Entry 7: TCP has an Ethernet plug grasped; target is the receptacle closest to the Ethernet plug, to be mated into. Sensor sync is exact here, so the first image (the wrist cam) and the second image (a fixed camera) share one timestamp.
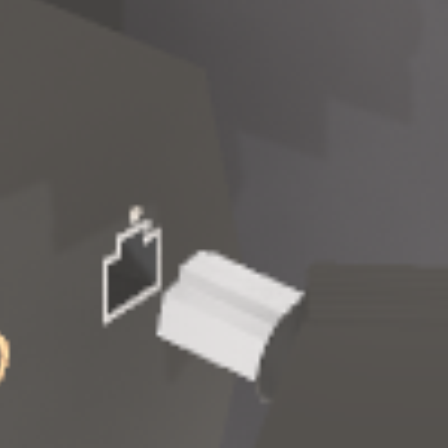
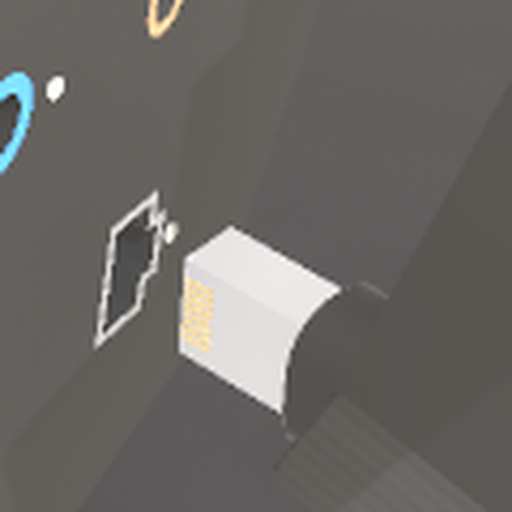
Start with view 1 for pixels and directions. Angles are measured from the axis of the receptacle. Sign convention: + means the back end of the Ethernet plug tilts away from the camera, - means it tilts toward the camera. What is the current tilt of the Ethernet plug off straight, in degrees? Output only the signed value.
+6
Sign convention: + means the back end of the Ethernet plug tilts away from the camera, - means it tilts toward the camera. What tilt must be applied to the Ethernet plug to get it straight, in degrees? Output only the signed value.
-6
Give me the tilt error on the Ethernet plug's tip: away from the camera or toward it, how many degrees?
Toward the camera, 6°
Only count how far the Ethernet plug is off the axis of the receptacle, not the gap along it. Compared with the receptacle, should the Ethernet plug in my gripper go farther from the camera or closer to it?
It should go farther from the camera.
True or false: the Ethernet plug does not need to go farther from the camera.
False
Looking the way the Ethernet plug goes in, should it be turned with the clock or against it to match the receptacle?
With it
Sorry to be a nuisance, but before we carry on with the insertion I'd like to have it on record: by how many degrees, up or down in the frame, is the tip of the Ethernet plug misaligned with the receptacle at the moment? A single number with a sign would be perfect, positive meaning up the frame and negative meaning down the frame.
+10°
